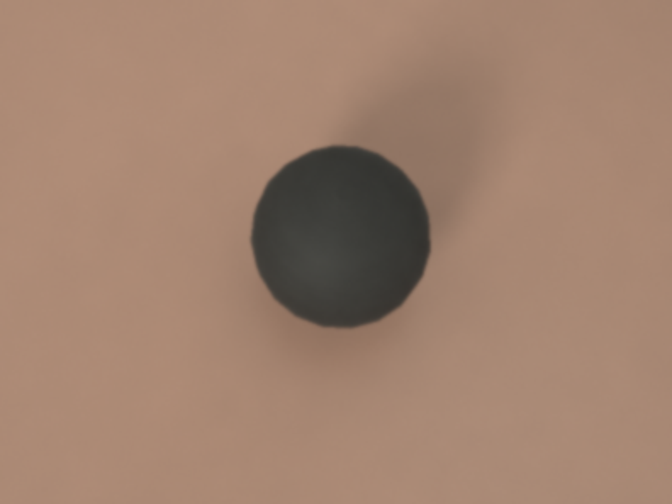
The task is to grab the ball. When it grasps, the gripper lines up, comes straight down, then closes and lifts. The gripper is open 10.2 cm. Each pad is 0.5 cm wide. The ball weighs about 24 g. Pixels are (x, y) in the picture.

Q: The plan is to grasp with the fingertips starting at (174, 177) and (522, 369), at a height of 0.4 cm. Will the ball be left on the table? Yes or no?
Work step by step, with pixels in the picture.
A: Way in: clear.
The fingers overlap it by 3.9 cm from their tips.
Width at the pads: 4.2 cm
Once gripped, the pads press on it head-on.
Weight: about 24 g
Center of mass: (340, 234), 0.1 cm horizontally from the middle of where it's gripped
The pads can hold that.
Answer: No
